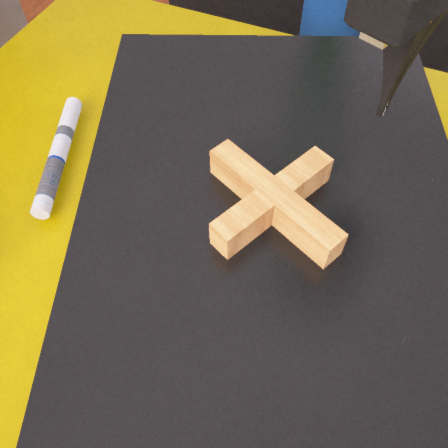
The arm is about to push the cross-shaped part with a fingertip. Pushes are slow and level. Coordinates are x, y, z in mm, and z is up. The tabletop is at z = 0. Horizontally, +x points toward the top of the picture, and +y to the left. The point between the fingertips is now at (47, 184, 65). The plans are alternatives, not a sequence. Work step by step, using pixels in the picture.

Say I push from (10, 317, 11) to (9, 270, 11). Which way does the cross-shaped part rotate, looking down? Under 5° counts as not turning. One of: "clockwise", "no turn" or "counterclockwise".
Center of mass: (273, 200)
Path: (220, 190) to (273, 191)
Looking along the push, its line passes 13 mm left of the center of mass.
Pushing on the left turns it clockwise.
Answer: clockwise

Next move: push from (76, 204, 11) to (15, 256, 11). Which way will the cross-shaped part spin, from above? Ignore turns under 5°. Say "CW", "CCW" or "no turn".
Center of mass: (273, 200)
Path: (338, 135) to (289, 186)
The line of the push goes through the center of mass.
That leaves almost no lever to turn it.
Answer: no turn
